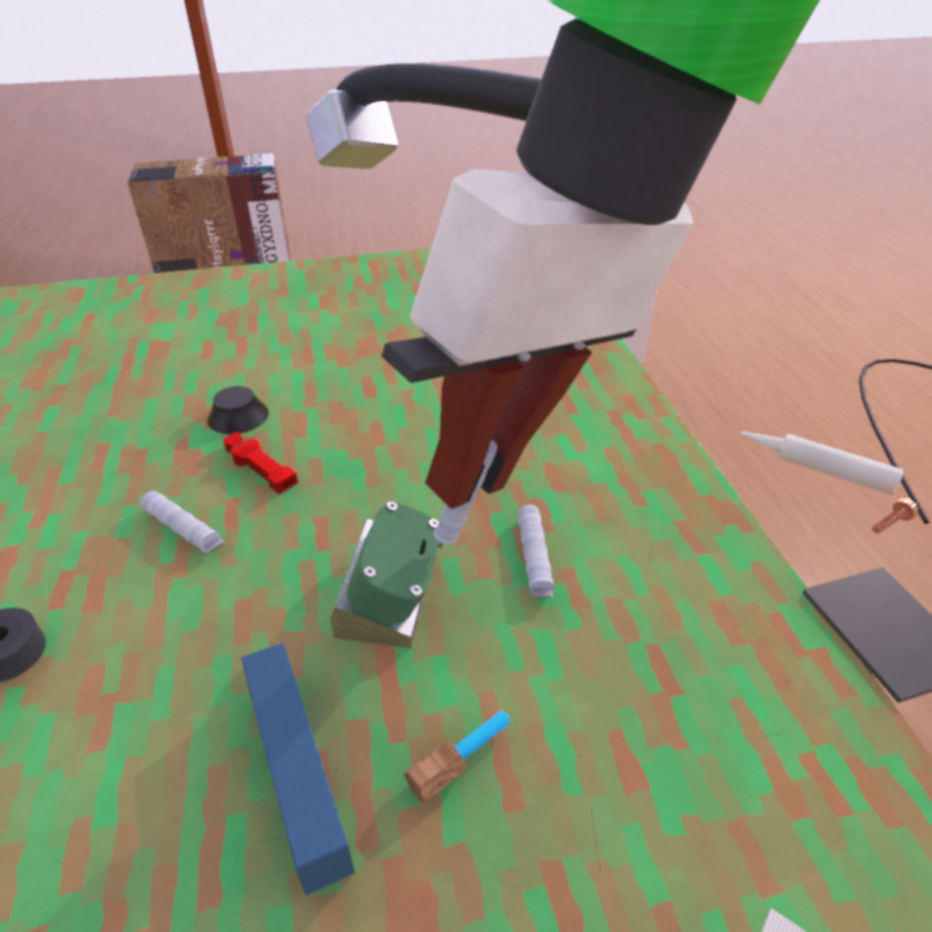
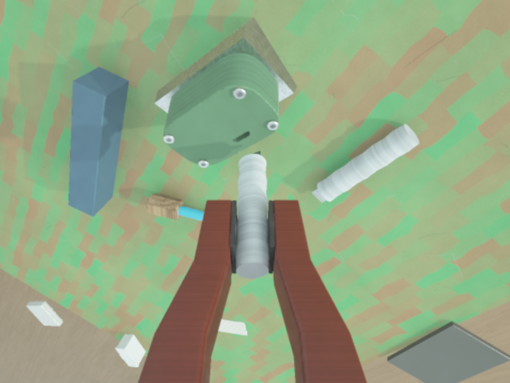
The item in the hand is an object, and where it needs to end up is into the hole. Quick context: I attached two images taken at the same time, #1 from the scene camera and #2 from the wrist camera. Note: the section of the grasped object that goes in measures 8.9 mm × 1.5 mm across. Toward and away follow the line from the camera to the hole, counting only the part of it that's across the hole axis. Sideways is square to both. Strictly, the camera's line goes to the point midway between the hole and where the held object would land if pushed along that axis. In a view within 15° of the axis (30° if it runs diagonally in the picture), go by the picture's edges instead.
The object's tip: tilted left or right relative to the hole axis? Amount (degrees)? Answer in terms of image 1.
6° right

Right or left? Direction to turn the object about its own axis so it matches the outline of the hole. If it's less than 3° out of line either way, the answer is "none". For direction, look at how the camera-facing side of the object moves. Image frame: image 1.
right

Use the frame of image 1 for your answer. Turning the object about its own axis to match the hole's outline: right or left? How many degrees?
11° right

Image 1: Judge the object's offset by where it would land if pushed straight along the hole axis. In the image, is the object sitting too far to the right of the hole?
Yes

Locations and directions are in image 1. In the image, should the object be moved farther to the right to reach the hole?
No

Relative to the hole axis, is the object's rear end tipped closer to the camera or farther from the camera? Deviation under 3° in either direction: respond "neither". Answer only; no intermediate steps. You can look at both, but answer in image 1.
farther

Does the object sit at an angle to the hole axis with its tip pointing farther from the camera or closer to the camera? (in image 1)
closer
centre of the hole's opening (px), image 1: [423, 547]
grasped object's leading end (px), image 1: [441, 543]
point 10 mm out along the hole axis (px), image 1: [430, 534]
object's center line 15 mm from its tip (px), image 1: [451, 520]
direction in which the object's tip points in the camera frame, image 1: [-0.32, 0.75, 0.57]
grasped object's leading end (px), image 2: [252, 155]
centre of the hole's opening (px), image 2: [241, 137]
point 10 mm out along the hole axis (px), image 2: [240, 153]
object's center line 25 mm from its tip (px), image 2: [252, 195]
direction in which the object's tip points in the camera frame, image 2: [0.00, -0.74, 0.67]
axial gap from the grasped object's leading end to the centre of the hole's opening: 6.3 mm
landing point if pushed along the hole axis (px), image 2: [252, 144]
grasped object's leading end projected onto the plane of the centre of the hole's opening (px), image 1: [436, 551]

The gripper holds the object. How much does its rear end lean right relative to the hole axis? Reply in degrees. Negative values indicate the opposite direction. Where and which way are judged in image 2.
+1
